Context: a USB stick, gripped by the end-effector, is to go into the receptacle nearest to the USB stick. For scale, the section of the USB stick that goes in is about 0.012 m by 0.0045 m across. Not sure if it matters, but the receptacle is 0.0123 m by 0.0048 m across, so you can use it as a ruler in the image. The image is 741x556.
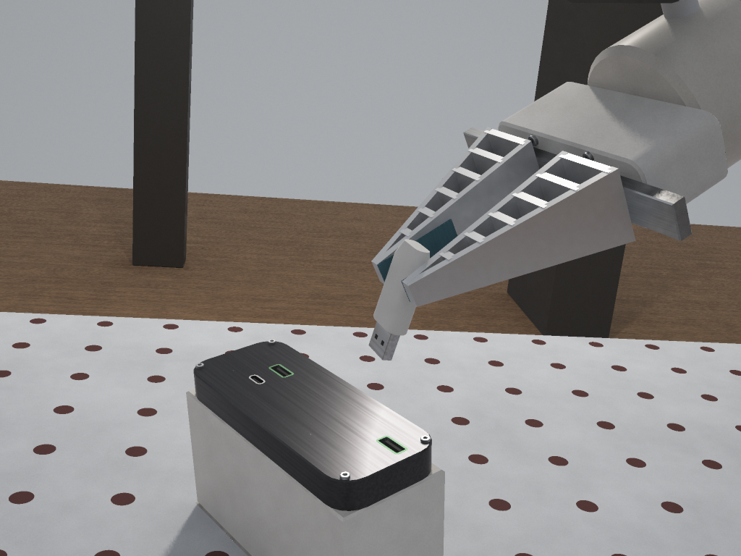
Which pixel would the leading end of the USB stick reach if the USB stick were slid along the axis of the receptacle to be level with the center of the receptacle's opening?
[380, 450]
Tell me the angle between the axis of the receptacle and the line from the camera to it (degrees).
57.4 deg
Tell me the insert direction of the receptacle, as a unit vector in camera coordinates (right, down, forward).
[0.01, 0.93, 0.37]
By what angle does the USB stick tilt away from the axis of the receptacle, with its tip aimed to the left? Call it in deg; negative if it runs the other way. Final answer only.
18.4
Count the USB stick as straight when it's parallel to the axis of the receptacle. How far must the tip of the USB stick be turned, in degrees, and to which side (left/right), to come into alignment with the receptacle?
18.4 degrees, right
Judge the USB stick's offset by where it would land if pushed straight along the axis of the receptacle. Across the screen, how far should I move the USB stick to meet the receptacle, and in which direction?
4.5 mm to the right
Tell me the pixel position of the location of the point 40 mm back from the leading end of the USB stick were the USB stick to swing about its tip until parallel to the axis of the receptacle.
[378, 257]
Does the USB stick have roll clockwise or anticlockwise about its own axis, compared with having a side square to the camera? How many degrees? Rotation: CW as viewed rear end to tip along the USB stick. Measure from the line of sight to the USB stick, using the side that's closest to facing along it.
anticlockwise, 35.8 deg
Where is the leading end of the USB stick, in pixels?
[379, 353]
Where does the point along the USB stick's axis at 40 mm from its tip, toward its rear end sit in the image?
[412, 259]
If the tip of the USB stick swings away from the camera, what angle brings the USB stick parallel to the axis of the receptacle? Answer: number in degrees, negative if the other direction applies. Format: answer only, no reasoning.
3.8
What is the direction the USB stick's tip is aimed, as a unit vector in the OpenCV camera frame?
[-0.30, 0.91, 0.30]
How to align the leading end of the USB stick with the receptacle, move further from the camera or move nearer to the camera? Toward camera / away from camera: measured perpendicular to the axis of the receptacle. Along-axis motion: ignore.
further
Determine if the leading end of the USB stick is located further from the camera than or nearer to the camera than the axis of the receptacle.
nearer
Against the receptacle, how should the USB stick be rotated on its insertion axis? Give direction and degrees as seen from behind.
Anticlockwise 10.7°
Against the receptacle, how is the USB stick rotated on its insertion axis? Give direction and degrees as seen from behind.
Clockwise 10.7°
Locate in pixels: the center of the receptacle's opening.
[391, 444]
